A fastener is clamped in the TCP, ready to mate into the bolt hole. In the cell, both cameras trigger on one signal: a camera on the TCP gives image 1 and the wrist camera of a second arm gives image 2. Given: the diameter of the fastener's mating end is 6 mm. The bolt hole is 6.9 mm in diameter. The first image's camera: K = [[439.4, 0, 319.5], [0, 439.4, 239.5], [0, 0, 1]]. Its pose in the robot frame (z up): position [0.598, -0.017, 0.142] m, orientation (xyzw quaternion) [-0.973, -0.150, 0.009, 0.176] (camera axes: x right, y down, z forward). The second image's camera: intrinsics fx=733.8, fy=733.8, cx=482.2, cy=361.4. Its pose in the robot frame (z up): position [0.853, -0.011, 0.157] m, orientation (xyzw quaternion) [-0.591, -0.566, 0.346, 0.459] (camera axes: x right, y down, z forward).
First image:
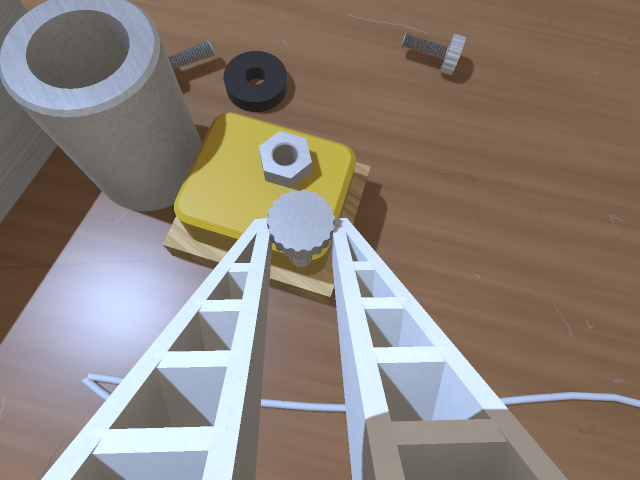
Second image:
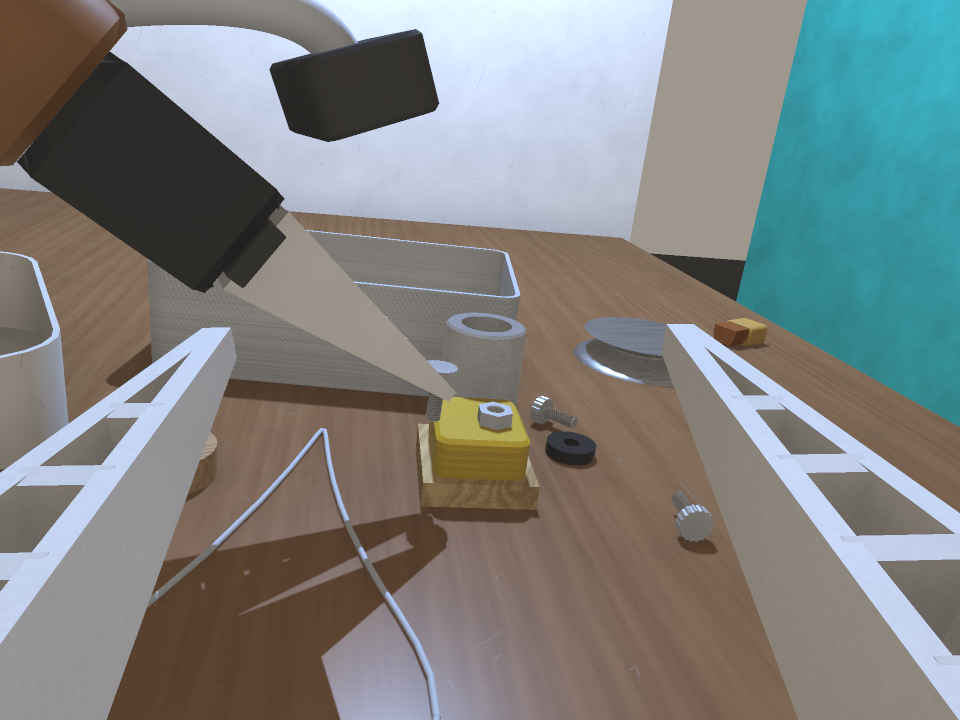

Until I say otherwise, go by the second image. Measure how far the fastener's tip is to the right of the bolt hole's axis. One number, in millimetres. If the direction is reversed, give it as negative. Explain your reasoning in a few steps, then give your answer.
Tip at (432, 418), bolt hole at (495, 409)
Gap along the axis ≈ 0.3 mm
Pushed straight in, it lands at (432, 419)
Its miss has a component of 61.4 px left
Scale that way ≈ 2.43 px/mm
Offset = 61.4 / 2.43 = 25.3 mm
So: -25.3
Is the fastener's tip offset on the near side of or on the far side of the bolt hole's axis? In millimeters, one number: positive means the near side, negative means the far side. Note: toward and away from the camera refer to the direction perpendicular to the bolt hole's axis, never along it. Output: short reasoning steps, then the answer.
The second image: tip at (432, 418), bolt hole at (495, 409)
The first image: tip at (301, 256), bolt hole at (285, 154)
Let g be the gap along the axis, d the offset away from the second image's camera, and s the offset to the right in the second image
s ≈ -25.2 mm
In the second image it looks -7.1 mm out along the axis: 0.92 g + 0.4 d + 0.02 s = -7.1
In the first image it looks 2.1 mm across the axis (right is positive): -0.86 d + 0.51 s = 2.1
Solving: g = 0.4 mm, d = -17.4 mm
So: 17.4
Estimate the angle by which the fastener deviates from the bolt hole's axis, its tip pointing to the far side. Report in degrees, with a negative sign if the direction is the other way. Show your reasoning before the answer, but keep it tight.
If it were straight, the fastener would be seen about 65° from end-on
It's seen about 66° from end-on
Its rear end leans 66 - 65 = 1° to the far side, so its tip points to the near side
So: -1
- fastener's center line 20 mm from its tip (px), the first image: (301, 224)
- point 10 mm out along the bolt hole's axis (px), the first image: (283, 133)
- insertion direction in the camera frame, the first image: [-0.04, 0.34, 0.94]
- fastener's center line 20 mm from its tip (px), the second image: (439, 372)
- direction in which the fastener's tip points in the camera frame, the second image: [-0.15, 0.93, 0.33]
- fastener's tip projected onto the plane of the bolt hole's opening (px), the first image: (301, 256)
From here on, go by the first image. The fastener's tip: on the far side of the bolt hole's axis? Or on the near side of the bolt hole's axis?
near side
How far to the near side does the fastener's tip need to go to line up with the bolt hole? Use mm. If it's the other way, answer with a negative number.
-30.6
